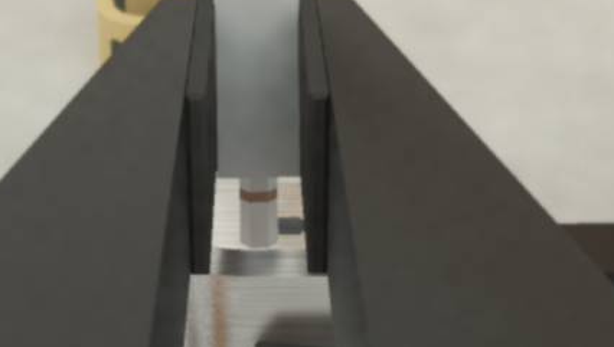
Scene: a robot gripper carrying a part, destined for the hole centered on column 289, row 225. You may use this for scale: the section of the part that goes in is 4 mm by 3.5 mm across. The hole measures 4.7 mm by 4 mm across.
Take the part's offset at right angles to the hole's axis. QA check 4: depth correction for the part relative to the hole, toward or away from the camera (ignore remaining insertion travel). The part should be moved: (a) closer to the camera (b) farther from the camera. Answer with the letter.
b

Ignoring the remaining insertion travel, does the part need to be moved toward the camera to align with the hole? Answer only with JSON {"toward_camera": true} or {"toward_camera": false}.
{"toward_camera": false}

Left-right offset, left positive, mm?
3.3 mm

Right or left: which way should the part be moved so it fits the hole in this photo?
right

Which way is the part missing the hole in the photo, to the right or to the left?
It's missing it to the left.

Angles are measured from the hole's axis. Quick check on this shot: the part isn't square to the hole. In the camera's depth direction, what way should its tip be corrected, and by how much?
Away from the camera, 13.0°

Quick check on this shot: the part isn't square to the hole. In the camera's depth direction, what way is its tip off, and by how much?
Toward the camera, 13.0°
